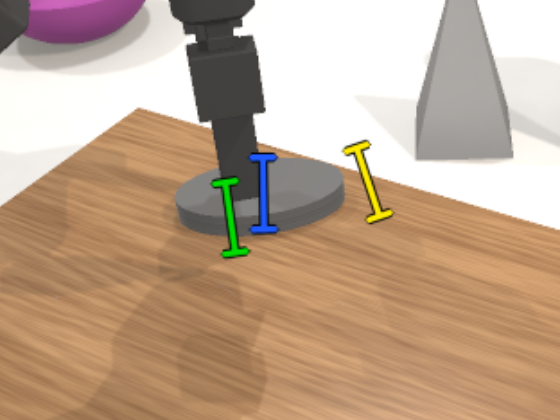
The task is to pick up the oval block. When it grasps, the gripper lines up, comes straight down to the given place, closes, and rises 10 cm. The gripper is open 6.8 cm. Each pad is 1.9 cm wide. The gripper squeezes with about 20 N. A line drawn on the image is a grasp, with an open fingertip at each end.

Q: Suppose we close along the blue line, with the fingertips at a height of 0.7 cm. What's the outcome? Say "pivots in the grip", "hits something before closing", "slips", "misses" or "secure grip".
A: secure grip
